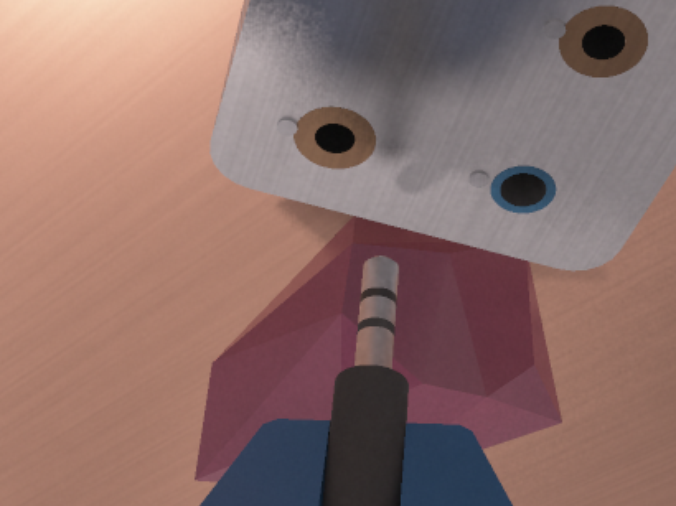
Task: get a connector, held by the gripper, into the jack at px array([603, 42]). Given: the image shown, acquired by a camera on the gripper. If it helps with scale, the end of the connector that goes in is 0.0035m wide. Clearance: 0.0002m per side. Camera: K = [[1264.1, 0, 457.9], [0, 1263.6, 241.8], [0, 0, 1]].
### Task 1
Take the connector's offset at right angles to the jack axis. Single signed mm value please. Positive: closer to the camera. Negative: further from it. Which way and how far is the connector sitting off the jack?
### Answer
-21.2
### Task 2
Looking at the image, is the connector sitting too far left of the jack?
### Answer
Yes
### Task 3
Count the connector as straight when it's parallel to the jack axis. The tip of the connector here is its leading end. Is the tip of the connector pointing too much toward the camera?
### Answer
Yes
